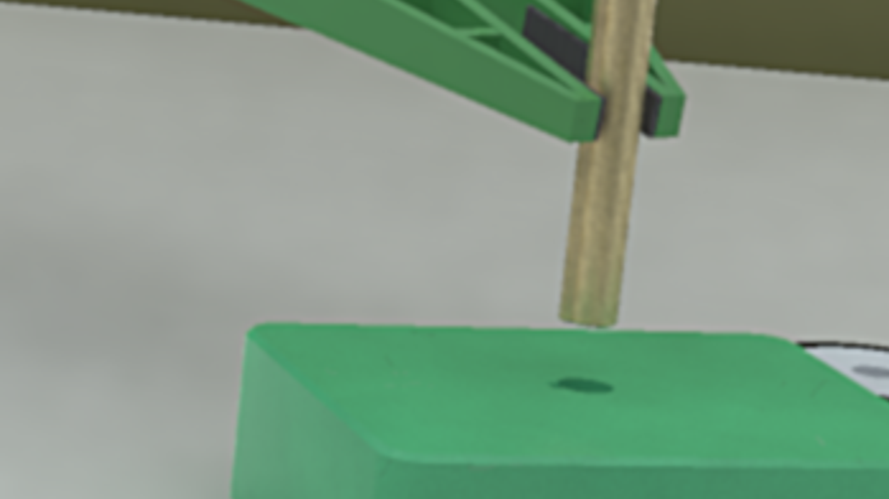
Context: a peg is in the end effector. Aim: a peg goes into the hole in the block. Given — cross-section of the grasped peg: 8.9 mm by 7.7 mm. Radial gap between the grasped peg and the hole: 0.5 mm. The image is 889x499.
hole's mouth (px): [585, 385]
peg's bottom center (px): [591, 322]
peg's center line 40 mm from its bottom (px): [622, 59]
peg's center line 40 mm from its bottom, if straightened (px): [622, 59]
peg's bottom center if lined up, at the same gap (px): [592, 322]
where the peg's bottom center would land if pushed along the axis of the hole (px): [584, 385]
